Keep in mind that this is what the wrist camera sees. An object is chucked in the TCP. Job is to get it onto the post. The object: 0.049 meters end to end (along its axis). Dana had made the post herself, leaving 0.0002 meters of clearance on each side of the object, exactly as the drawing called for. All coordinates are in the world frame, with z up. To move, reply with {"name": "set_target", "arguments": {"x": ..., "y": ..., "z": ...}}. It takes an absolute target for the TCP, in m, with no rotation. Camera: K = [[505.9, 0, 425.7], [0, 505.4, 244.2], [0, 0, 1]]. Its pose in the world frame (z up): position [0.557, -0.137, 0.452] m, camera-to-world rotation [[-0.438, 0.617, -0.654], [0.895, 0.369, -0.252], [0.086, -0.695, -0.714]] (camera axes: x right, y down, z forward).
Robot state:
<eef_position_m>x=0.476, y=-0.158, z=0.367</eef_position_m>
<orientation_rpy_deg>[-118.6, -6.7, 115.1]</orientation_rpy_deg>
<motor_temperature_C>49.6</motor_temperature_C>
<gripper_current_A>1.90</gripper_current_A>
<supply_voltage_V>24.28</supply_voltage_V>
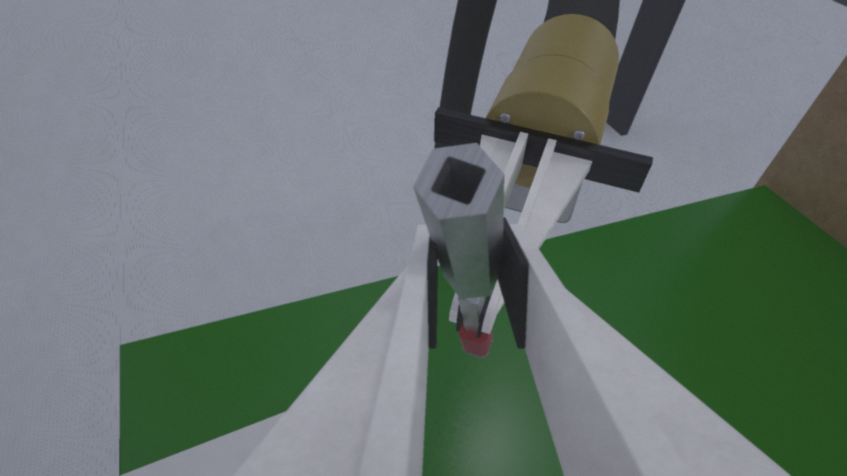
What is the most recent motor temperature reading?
49.6 C
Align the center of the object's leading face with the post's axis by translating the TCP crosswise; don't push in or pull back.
{"name": "set_target", "arguments": {"x": 0.474, "y": -0.161, "z": 0.368}}
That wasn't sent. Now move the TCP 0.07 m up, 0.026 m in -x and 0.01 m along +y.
{"name": "set_target", "arguments": {"x": 0.450, "y": -0.148, "z": 0.437}}
